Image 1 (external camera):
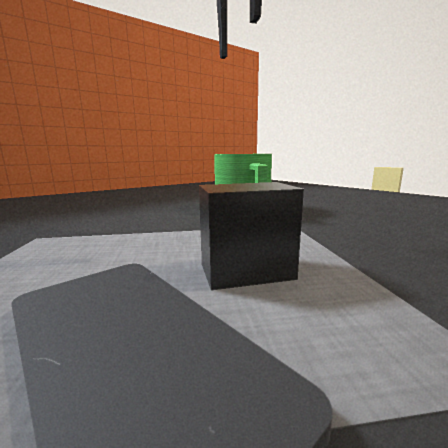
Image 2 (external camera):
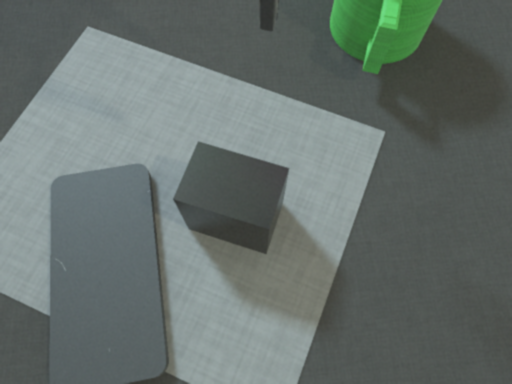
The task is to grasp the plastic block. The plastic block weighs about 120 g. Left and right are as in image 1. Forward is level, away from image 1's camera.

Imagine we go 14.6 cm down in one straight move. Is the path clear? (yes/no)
no
